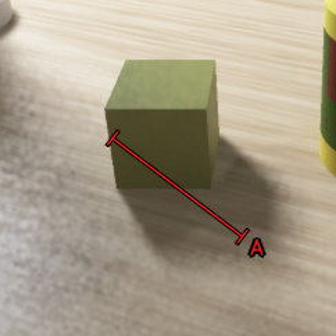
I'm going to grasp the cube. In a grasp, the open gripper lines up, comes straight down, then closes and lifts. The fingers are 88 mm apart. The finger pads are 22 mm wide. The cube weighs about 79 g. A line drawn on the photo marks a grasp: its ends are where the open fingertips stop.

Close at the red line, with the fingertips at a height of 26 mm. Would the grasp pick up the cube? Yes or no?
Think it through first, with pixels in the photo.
Open fingertips: (112, 138) and (242, 236)
Way in: a finger hits the cube at (127, 95).
Answer: No
